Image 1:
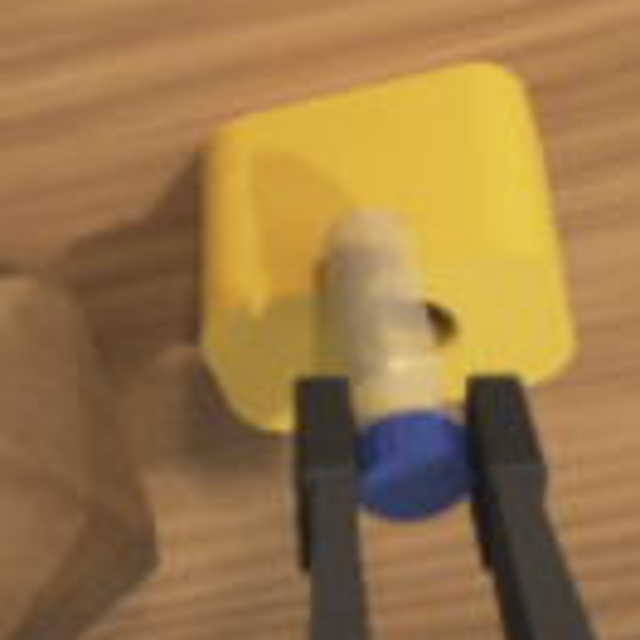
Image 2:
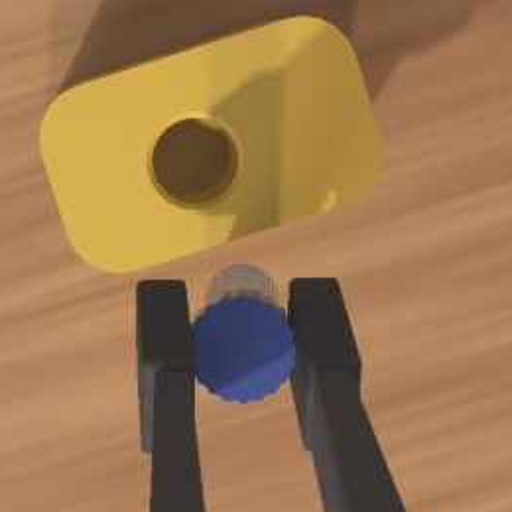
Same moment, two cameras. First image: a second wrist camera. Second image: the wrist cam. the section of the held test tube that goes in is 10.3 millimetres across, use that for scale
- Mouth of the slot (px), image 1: (406, 335)
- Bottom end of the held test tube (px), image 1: (363, 234)
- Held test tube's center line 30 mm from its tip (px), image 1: (405, 438)
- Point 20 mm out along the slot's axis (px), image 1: (418, 464)
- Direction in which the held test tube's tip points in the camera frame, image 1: [-0.11, -0.73, 0.67]
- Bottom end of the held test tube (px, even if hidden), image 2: (241, 298)
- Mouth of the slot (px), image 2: (195, 161)
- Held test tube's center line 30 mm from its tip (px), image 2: (241, 339)
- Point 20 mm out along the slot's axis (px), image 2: (205, 172)
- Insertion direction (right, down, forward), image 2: [-0.01, -0.07, 1.00]
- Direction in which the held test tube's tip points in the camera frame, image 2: [0.09, -0.08, 0.99]
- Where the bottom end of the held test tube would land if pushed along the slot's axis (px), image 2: (241, 298)
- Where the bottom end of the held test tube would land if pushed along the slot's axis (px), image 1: (363, 231)

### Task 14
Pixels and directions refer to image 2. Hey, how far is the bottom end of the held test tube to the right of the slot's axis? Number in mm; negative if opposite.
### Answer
7

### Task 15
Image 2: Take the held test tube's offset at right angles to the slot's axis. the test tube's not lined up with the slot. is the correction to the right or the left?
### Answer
to the left

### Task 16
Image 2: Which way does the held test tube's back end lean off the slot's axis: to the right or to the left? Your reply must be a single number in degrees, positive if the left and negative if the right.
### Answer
5

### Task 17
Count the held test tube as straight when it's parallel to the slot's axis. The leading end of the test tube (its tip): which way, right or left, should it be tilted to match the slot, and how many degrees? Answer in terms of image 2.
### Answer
Left, 5°

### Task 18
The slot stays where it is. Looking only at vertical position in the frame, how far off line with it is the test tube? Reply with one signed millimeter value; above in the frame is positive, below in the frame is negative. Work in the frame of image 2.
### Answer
-19 mm

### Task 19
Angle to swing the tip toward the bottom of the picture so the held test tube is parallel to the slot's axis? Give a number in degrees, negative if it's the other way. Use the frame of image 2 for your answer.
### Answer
0

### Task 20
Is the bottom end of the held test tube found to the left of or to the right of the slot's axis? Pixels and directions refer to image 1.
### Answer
Left

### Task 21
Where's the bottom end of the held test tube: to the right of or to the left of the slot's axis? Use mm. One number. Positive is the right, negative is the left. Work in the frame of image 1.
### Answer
-4
